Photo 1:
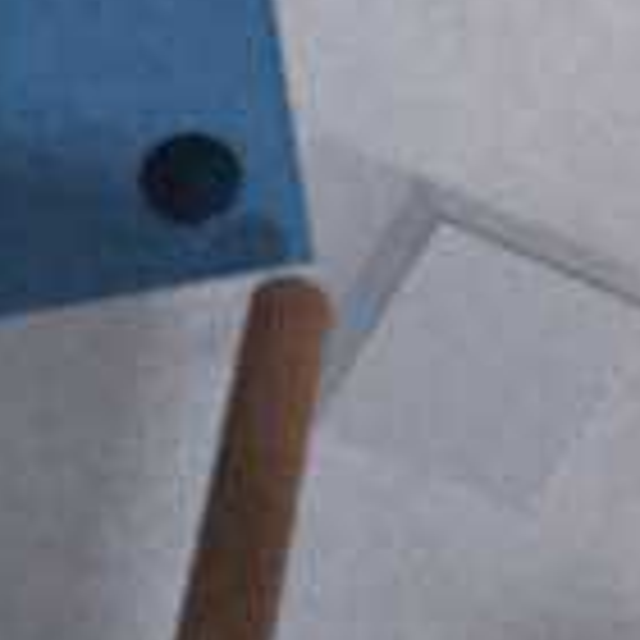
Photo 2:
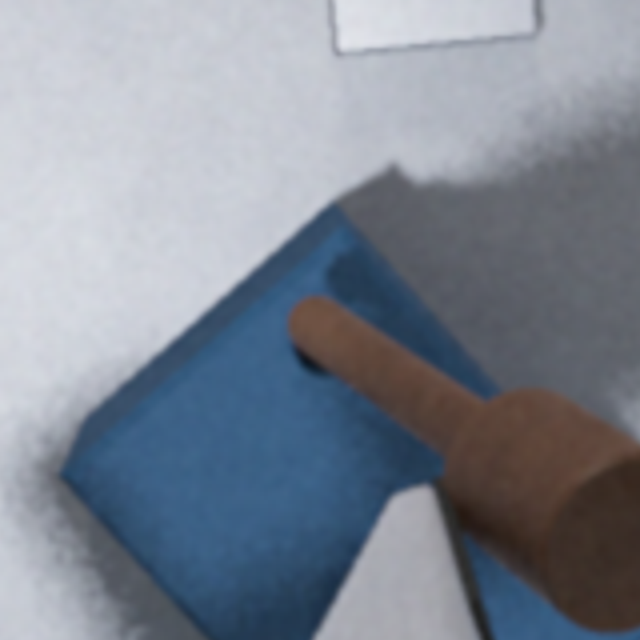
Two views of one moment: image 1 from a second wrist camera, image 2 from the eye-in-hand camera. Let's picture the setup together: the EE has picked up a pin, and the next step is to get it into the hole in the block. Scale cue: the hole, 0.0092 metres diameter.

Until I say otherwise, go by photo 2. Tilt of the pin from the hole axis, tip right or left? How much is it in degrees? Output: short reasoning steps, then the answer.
Tip at (315, 323)
50 mm back along its center line: (490, 448)
If it were straight, that would be at (328, 400)
The difference has a component of 165.1 px right
At about 10.53 px/mm, that's 165.1 / 10.53 = 15.7 mm
Its tail end leans asin(15.7 / 50) = 18° that way, so its tip points left
Answer: Left, 18°
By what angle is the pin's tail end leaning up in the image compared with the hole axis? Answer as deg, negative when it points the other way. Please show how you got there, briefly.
Tip at (315, 323)
50 mm back along its center line: (490, 448)
If it were straight, that would be at (328, 400)
The difference has a component of 53.7 px down in the image
At about 10.36 px/mm, that's 53.7 / 10.36 = 5.2 mm
Its tail end leans asin(5.2 / 50) = 6° that way, so its tip points up in the image
Answer: -6
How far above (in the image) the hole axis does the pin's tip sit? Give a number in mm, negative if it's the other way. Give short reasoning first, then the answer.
Tip at (315, 323), hole at (328, 343)
Gap along the axis ≈ 21.9 mm
Pushed straight in, it lands at (310, 298)
Its miss has a component of 44.6 px up in the image
Scale that way ≈ 7.67 px/mm
Offset = 44.6 / 7.67 = 5.8 mm
Answer: +5.8
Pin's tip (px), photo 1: (290, 307)
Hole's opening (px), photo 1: (189, 180)
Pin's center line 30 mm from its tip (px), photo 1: (235, 583)
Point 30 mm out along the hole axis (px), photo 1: (226, 348)
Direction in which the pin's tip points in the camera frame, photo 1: [0.20, -0.56, 0.80]
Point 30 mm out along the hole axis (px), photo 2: (337, 383)
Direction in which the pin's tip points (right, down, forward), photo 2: [-0.31, -0.21, 0.93]
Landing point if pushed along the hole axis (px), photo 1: (257, 188)
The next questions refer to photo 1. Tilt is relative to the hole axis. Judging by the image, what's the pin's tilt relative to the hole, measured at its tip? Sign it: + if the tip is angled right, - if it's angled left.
17°
